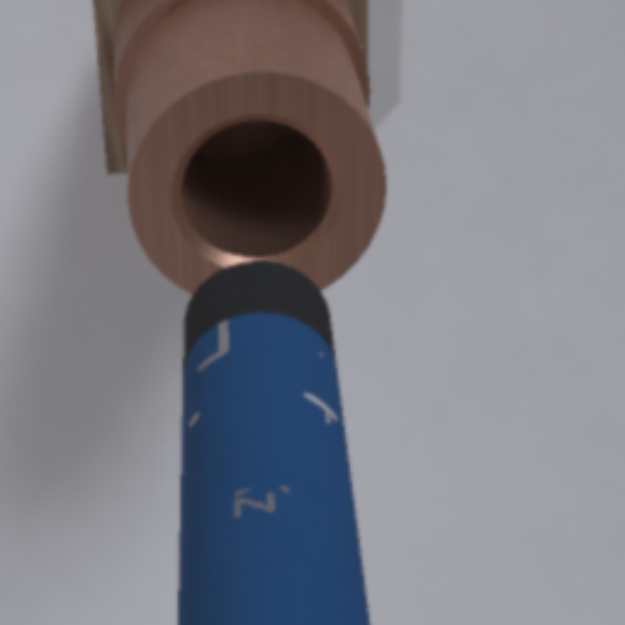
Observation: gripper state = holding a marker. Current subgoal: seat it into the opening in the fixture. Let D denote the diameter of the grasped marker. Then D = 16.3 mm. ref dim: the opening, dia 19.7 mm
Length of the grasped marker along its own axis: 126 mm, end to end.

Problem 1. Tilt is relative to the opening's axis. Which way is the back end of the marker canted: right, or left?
It's canted left.
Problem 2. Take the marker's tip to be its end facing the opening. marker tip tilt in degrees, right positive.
2
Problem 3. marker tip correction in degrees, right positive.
-2
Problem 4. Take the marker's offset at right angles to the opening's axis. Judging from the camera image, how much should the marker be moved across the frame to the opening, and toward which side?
2.3 mm toward the right
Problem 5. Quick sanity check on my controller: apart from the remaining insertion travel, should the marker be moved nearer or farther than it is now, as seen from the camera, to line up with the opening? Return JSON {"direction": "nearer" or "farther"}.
{"direction": "farther"}
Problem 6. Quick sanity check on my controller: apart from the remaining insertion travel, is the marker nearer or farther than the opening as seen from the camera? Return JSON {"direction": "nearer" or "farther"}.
{"direction": "nearer"}
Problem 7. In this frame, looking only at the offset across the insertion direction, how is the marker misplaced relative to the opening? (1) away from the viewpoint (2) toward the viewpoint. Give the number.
2
